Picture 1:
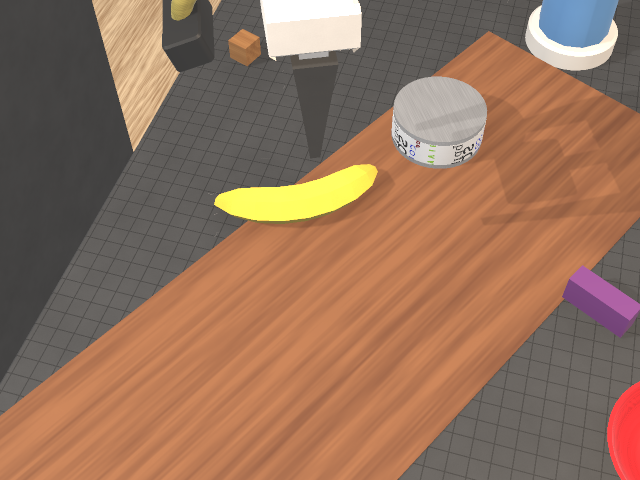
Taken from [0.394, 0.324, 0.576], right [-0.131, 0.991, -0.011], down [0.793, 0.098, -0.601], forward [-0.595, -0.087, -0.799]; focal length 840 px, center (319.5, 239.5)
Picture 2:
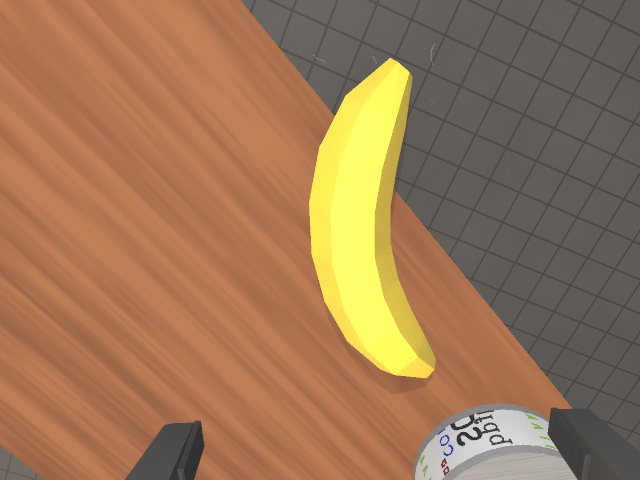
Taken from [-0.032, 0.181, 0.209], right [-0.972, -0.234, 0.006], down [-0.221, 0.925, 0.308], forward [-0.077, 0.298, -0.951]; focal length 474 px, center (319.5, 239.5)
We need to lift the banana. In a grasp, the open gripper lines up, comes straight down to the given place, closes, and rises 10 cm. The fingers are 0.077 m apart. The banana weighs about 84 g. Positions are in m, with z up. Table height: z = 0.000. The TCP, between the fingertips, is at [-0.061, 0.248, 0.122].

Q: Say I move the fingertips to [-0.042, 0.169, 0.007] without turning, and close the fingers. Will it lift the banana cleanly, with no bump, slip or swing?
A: No.
